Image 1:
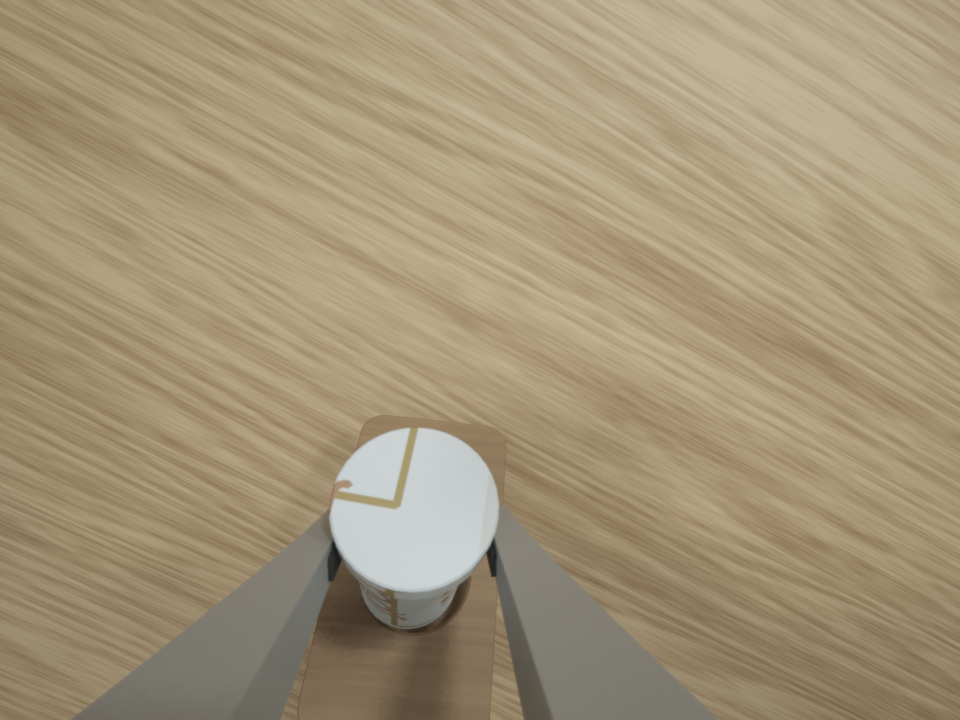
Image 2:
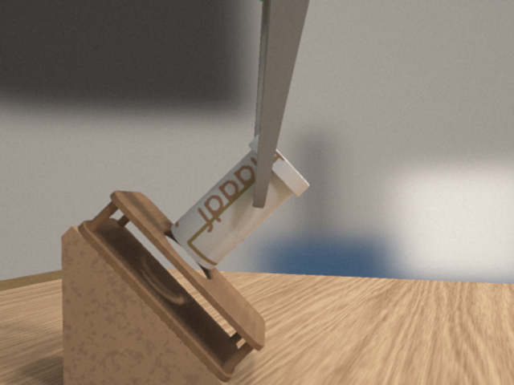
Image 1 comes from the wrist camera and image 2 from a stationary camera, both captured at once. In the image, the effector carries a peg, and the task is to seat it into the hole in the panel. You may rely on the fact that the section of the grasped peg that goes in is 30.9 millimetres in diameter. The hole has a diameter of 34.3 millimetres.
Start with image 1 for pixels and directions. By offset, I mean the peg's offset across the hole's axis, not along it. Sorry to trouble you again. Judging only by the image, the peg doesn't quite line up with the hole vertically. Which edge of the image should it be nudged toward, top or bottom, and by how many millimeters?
Top, 1.2 mm

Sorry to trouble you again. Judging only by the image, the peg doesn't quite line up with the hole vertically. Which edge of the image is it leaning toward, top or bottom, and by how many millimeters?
Bottom, 1.2 mm

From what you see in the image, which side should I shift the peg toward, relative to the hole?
The right

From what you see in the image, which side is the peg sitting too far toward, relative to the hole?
The left

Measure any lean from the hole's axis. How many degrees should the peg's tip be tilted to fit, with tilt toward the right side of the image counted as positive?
3°
